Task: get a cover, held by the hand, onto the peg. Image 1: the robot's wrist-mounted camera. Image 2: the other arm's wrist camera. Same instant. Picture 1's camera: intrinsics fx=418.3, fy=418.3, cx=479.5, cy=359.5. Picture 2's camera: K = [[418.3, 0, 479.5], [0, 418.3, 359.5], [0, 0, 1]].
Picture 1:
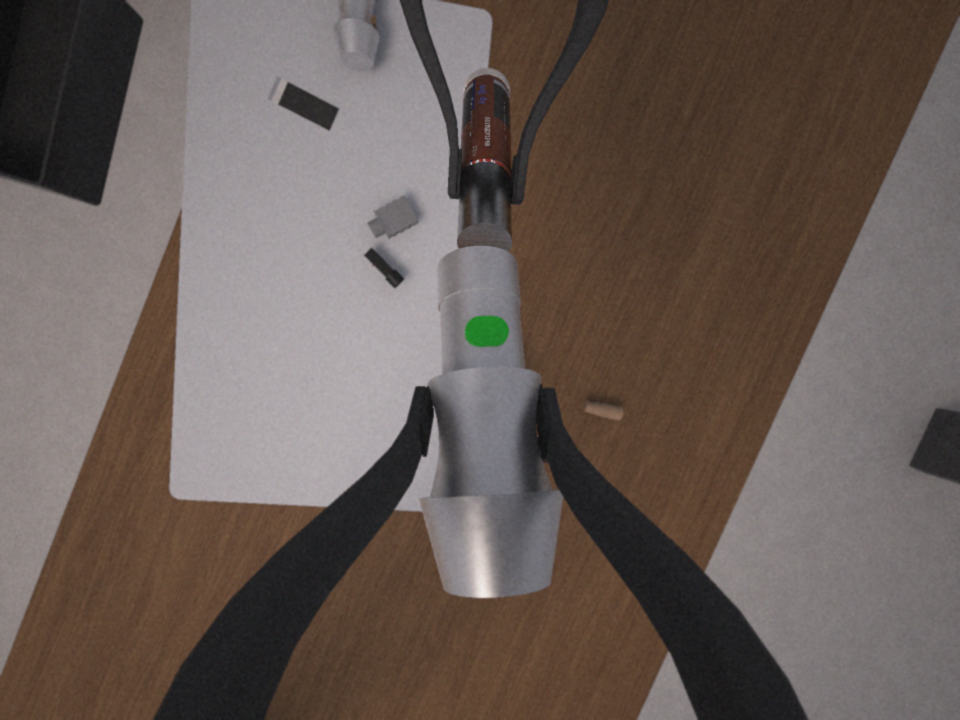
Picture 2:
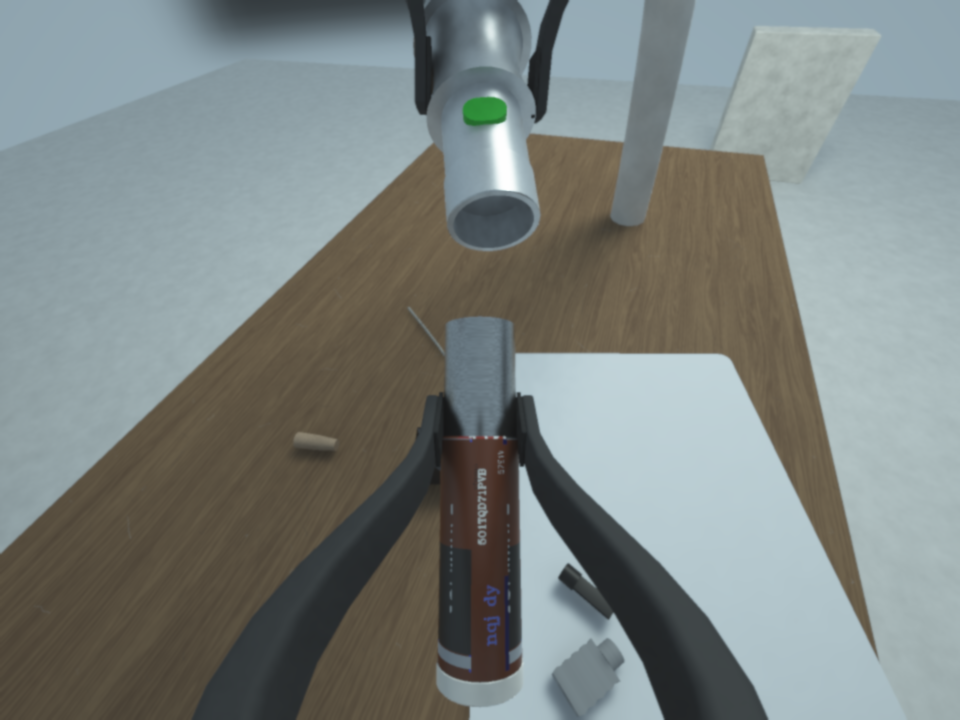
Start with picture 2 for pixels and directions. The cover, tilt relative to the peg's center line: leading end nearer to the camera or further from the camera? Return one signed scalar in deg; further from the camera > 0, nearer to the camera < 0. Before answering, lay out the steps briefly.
Leading end at (493, 224)
50 mm back along its center line: (478, 95)
If it were straight, that would be at (492, 72)
The difference has a component of 21.0 px further from the camera
At about 2.66 px/mm, that's 21.0 / 2.66 = 7.9 mm
Its rear end leans asin(7.9 / 50) = 9° that way, so its leading end points nearer to the camera
Answer: -9

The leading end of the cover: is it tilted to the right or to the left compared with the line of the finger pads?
Right

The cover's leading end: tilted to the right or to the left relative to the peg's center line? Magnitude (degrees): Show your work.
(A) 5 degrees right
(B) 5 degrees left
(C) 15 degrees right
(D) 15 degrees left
Leading end at (493, 224)
50 mm back along its center line: (478, 95)
If it were straight, that would be at (492, 72)
The difference has a component of 14.6 px to the left
At about 3.2 px/mm, that's 14.6 / 3.2 = 4.6 mm
Its rear end leans asin(4.6 / 50) = 5° that way, so its leading end points to the right
Answer: A

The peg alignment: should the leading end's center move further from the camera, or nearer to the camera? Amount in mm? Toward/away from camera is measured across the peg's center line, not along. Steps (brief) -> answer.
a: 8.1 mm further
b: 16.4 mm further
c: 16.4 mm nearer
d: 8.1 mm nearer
Picture 2: leading end at (493, 224), peg at (480, 326)
Picture 1: leading end at (477, 267), peg at (484, 243)
Let g be the gap along the axis, d the offset away from picture 2's camera, and s the offset to the right in picture 2
s ≈ 4.2 mm
In picture 2 it looks 28.8 mm out along the axis: 0.96 g - 0.26 d = 28.8
In picture 1 it looks 7.6 mm out along the axis: 0.74 g + 0.67 d - 0.08 s = 7.6
Solving: g = 25.6 mm, d = -16.4 mm
Answer: b

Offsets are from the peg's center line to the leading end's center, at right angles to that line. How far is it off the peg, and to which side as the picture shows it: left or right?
4.2 mm to the right

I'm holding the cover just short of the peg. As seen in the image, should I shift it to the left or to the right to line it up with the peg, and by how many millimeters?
To the left, 4.2 mm
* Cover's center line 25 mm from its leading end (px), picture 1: (481, 338)
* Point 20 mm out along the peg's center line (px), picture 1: (483, 285)
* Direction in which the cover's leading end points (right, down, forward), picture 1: [-0.06, -0.95, 0.29]
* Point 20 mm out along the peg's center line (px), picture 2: (480, 265)
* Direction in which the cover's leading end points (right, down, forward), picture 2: [0.09, 0.94, -0.34]
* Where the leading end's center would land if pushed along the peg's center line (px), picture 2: (494, 310)
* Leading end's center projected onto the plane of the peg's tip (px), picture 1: (478, 210)

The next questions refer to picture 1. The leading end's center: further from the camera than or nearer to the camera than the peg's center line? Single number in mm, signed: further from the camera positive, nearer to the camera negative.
-16.7
